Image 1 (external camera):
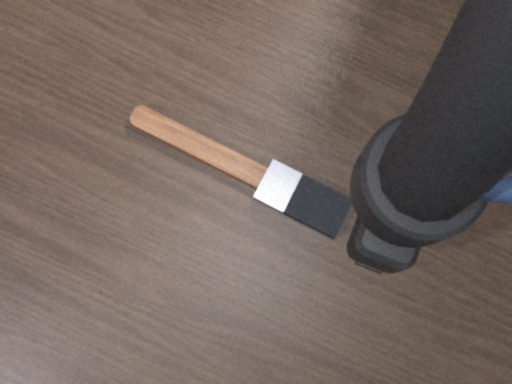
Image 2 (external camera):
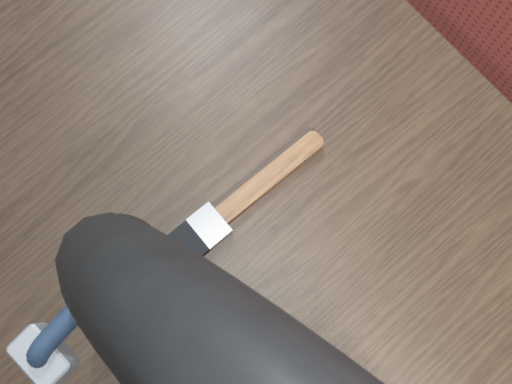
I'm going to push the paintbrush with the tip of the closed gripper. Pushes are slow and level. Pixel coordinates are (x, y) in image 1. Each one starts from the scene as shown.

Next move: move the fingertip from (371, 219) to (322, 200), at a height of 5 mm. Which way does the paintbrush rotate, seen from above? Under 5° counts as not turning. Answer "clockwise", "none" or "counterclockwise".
none

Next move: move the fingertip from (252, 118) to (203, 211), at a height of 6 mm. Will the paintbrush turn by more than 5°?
Yes

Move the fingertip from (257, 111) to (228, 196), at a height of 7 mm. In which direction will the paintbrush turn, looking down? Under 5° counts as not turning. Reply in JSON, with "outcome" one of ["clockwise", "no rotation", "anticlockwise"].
{"outcome": "anticlockwise"}

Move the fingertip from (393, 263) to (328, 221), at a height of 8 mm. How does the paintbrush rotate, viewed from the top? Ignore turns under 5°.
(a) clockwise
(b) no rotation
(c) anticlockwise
b

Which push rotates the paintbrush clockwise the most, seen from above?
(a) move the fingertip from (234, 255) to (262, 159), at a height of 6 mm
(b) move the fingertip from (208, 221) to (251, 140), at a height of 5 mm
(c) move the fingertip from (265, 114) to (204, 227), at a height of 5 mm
(b)

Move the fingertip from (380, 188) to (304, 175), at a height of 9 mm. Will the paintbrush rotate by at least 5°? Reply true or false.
false

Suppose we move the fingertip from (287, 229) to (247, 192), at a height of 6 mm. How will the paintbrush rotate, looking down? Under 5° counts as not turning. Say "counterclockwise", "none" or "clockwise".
none

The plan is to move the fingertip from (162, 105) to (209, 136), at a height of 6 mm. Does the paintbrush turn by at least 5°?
No.

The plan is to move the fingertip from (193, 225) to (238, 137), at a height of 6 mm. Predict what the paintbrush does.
It slides, and turns clockwise by about 25° (seen from above).

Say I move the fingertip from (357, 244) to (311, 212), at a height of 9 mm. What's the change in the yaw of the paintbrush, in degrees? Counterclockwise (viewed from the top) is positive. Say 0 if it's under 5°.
0

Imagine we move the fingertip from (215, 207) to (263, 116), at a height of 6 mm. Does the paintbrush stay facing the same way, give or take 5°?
No

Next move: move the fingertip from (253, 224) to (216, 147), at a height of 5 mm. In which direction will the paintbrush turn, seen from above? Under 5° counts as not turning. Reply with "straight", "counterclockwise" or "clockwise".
clockwise

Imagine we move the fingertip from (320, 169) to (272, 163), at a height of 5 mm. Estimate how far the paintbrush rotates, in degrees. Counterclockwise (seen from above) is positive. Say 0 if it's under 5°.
0
